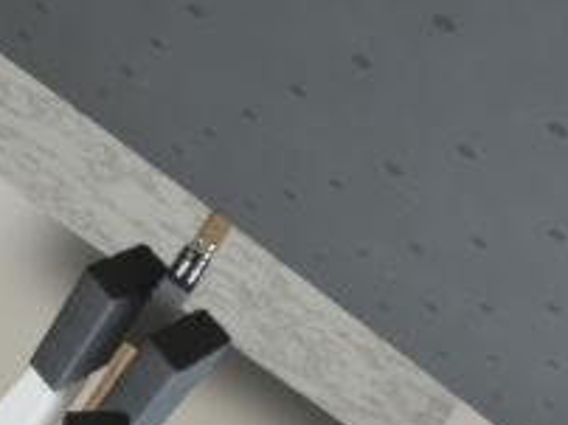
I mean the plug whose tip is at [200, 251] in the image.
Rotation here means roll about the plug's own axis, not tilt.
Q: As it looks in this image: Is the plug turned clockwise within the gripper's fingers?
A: no
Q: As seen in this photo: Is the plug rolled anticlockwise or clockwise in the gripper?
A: anticlockwise
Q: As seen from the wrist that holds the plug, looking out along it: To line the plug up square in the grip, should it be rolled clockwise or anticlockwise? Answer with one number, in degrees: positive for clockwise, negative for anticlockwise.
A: -22
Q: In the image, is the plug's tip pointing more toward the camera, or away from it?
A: toward
